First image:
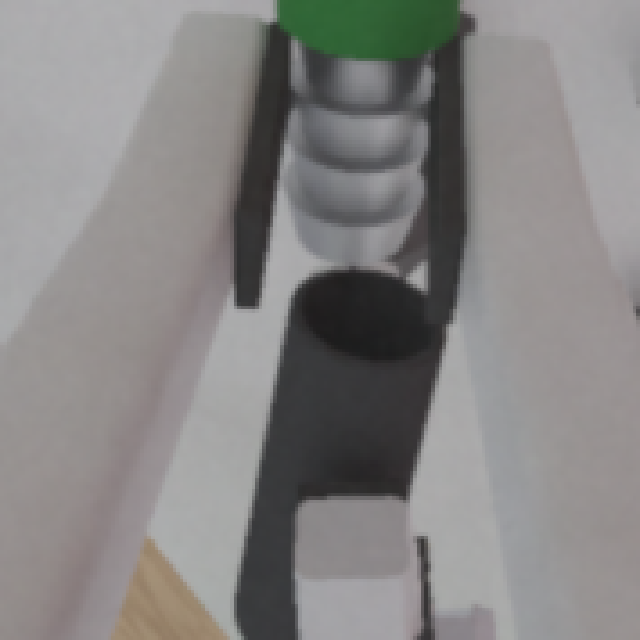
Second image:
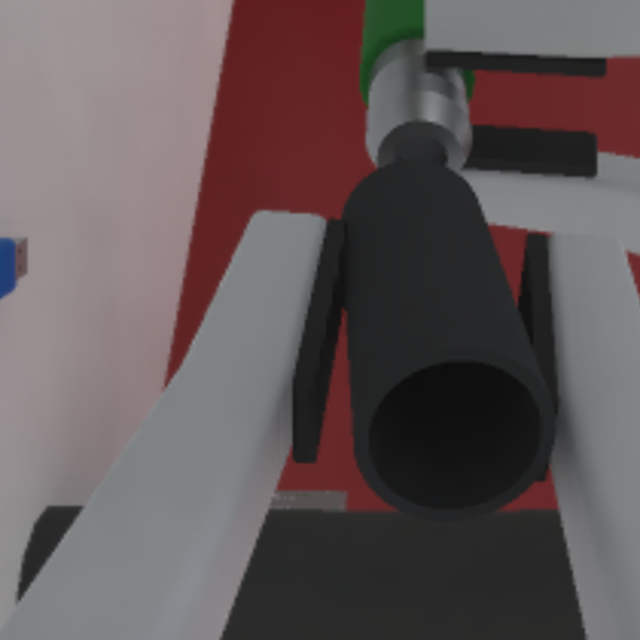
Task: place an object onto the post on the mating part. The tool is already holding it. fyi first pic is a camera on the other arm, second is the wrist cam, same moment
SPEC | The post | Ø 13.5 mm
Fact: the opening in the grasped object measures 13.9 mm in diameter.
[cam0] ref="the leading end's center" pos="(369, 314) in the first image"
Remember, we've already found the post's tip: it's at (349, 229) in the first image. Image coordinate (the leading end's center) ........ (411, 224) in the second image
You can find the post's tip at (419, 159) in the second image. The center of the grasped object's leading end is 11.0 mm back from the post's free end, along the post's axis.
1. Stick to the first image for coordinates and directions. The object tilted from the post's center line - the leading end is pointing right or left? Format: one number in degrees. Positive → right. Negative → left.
5.9
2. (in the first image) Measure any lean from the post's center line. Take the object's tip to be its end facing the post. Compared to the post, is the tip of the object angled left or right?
Right.
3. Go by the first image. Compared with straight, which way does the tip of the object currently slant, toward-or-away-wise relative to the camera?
Away from the camera
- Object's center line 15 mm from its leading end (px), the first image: (343, 434)
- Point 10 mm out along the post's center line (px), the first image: (343, 312)
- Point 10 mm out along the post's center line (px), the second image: (421, 200)
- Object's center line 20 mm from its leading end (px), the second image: (430, 314)
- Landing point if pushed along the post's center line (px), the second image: (410, 178)
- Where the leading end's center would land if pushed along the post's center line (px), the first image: (377, 224)
